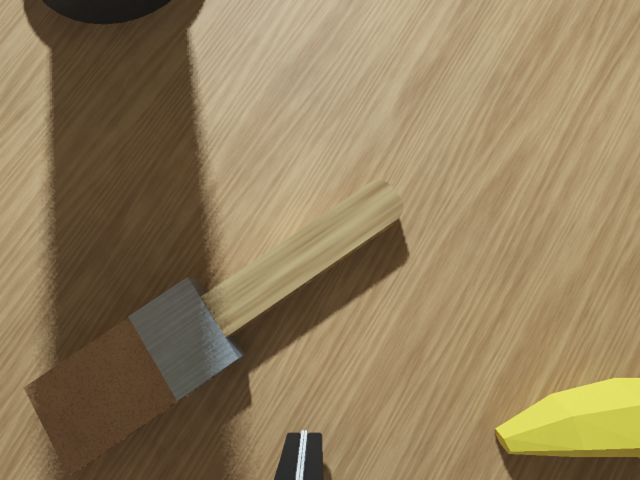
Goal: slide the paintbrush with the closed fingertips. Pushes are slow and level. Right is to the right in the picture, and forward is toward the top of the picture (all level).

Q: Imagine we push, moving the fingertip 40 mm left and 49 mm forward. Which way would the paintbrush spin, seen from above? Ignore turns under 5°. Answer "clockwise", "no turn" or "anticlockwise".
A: no turn

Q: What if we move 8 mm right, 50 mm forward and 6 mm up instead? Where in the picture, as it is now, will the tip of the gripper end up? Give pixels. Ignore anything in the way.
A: (327, 310)
